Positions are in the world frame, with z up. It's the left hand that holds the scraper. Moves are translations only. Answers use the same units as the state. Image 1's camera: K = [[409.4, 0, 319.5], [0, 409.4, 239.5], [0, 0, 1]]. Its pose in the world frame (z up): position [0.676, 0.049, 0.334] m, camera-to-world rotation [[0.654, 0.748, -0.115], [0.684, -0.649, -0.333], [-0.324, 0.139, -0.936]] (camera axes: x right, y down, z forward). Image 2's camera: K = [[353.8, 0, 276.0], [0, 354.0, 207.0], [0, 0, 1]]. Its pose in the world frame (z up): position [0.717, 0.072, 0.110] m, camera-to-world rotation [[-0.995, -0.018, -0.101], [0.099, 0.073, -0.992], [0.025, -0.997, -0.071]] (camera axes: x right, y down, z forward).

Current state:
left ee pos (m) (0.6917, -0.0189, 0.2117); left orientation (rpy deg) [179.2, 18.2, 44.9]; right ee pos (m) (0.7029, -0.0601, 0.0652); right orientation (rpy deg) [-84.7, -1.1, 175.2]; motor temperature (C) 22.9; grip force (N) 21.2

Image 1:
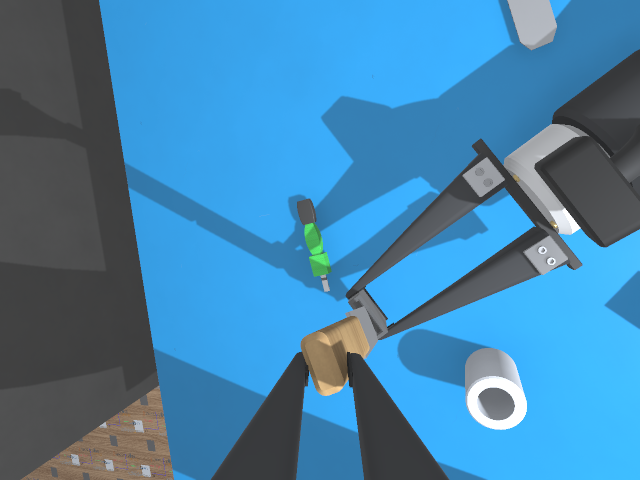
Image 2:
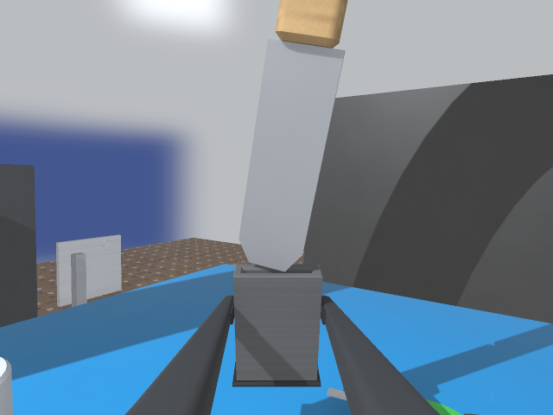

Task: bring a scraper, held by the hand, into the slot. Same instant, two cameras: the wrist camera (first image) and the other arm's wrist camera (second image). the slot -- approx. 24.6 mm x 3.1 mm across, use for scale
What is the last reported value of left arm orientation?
[179.2, 18.2, 44.9]

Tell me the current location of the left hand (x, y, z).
(0.6917, -0.0189, 0.2117)

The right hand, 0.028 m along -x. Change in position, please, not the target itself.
(-0.0280, 0.0000, 0.0000)
